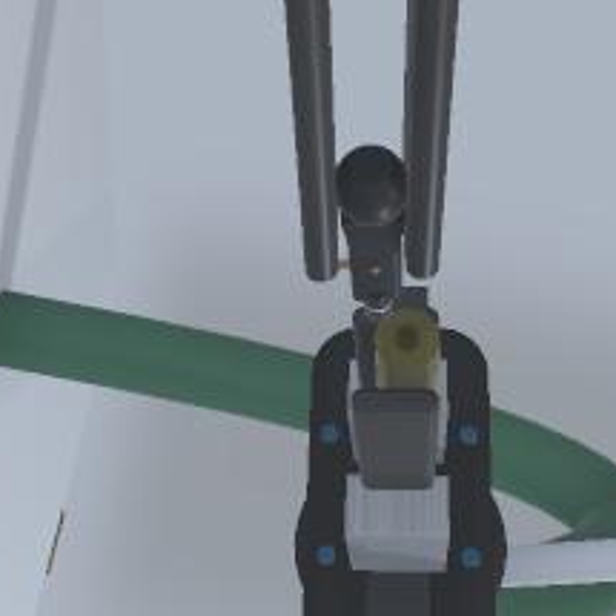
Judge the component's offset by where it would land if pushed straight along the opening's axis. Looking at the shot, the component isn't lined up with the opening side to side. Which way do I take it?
Right
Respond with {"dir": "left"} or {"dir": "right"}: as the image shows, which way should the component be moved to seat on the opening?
{"dir": "right"}
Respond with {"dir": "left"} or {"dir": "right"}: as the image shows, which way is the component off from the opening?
{"dir": "left"}
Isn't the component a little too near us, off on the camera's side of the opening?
Yes
